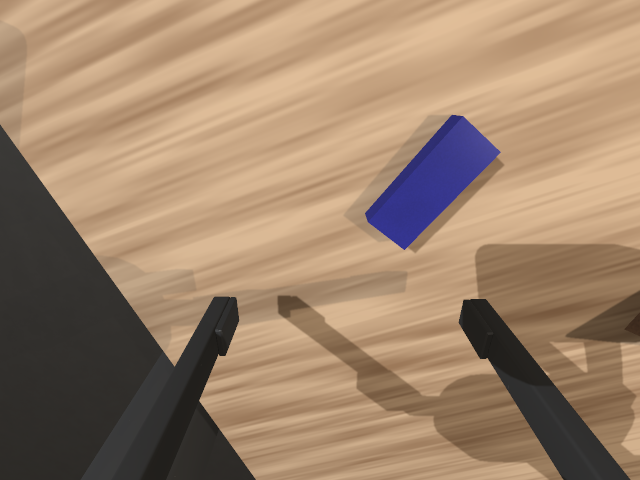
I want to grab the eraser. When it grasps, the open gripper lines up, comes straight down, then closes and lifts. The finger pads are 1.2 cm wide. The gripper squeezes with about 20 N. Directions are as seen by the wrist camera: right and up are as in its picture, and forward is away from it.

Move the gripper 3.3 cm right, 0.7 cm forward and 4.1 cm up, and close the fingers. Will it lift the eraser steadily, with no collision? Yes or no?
Yes
